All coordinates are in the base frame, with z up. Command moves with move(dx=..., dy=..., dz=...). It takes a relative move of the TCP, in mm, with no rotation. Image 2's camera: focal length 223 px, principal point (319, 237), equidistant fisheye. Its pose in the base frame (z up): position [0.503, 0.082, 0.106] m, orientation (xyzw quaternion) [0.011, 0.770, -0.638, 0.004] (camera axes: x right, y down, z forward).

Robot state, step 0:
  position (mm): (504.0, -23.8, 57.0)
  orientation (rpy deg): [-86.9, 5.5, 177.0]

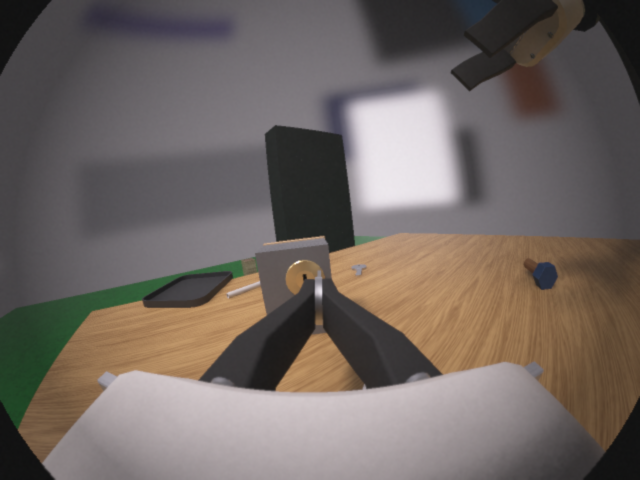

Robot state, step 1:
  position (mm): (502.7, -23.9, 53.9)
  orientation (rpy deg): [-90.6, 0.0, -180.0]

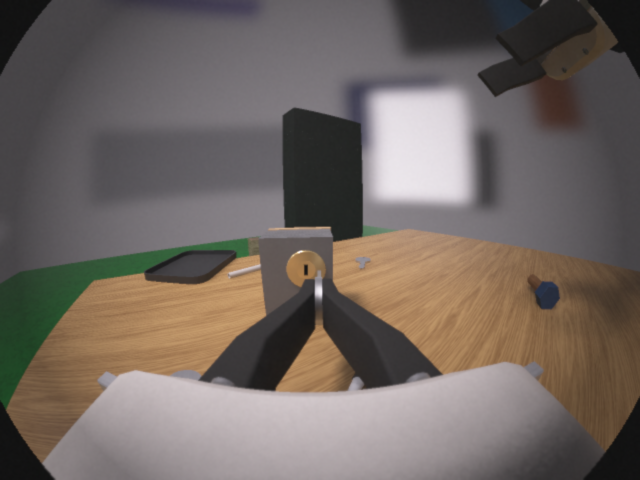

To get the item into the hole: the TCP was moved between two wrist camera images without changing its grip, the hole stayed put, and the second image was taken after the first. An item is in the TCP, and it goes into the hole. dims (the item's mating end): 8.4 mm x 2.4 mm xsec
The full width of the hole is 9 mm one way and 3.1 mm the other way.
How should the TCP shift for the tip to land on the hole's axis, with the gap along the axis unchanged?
move(dx=10.0, dy=0.0, dz=1.3)

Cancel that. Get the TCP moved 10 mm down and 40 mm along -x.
move(dx=-40.0, dy=0.0, dz=-10.0)
